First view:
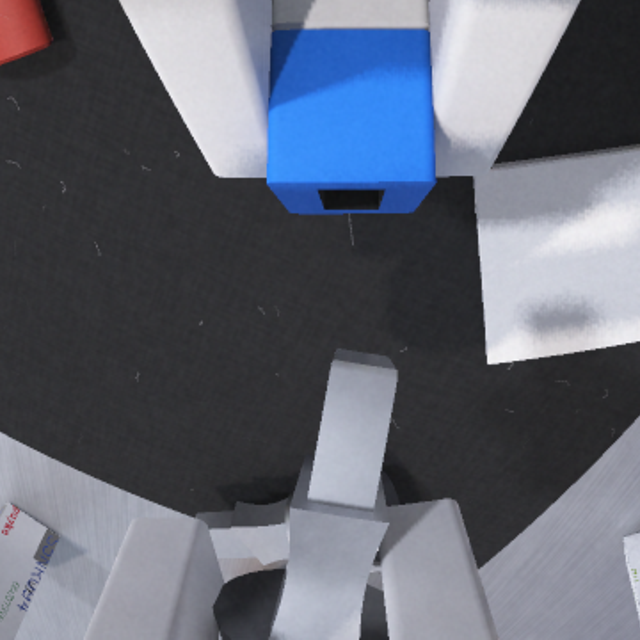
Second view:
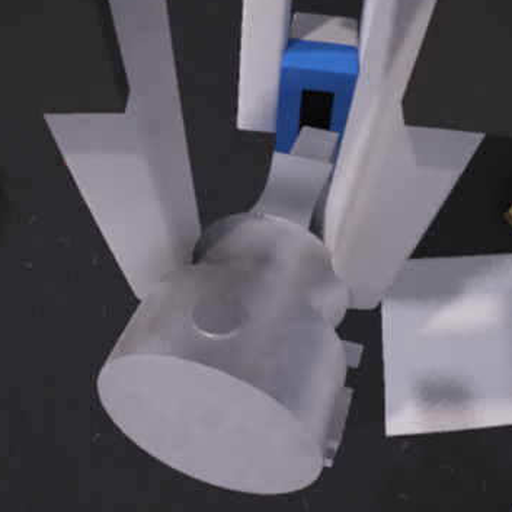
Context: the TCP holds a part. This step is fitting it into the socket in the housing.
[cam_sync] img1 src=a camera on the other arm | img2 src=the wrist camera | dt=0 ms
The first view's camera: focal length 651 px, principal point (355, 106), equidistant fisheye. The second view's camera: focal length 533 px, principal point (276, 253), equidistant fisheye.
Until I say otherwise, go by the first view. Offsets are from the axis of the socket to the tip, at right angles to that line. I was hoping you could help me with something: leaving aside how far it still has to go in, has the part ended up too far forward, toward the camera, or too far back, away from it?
forward

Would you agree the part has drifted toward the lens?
Yes

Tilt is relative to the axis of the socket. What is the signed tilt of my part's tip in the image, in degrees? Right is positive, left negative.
10°

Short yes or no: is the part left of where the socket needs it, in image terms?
No

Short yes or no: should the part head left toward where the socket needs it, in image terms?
Yes

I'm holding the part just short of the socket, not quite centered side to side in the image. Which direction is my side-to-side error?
Rightward.
